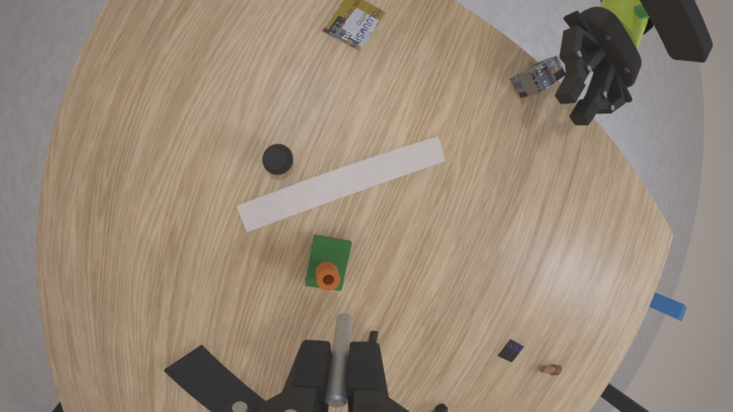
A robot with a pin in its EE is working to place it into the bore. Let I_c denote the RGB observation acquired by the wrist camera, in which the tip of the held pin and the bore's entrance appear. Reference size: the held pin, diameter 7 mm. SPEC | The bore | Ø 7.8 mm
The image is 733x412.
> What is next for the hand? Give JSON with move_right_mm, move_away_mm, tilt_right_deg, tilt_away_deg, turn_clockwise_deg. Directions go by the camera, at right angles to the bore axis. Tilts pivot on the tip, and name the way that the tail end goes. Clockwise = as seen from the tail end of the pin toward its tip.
{"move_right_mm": -3.5, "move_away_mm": 10.8, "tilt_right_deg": 13, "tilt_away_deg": -5, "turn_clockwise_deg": 0}
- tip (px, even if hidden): [344, 317]
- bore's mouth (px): [328, 280]
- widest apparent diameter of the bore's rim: 11 px
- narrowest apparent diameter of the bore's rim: 10 px
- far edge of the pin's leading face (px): [345, 322]
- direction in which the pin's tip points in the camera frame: [0.00, -0.27, 0.96]
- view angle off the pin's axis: 38.3°
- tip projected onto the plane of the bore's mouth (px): [329, 264]
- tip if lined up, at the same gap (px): [342, 338]
